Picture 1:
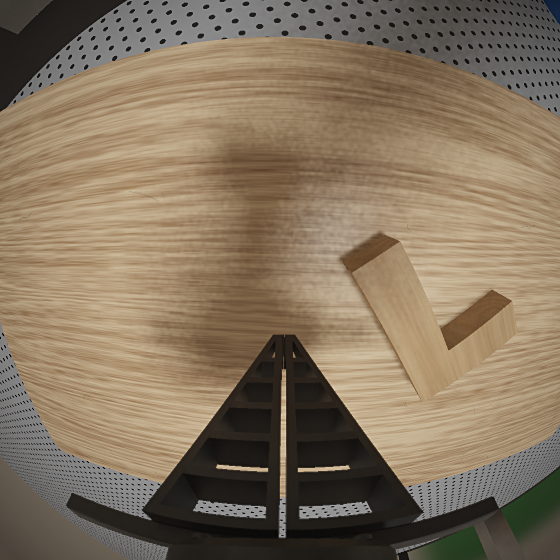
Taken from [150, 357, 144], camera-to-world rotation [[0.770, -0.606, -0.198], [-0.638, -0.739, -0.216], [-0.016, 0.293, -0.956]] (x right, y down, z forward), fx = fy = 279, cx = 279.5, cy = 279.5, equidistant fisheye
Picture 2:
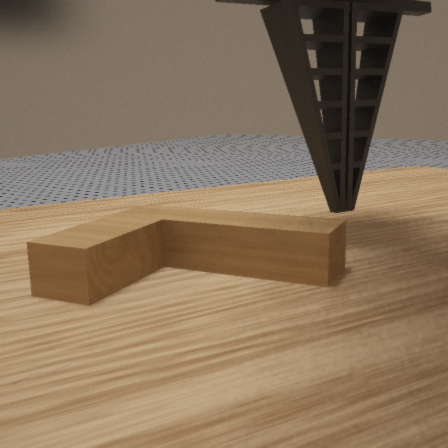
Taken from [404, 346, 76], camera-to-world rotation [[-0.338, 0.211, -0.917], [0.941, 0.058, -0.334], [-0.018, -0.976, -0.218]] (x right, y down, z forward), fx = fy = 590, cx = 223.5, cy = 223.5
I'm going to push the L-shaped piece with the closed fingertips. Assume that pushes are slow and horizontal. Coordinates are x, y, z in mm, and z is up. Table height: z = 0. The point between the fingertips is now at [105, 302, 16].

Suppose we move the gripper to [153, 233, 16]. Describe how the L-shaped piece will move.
It slides, and turns counterclockwise by about 10° (seen from above).
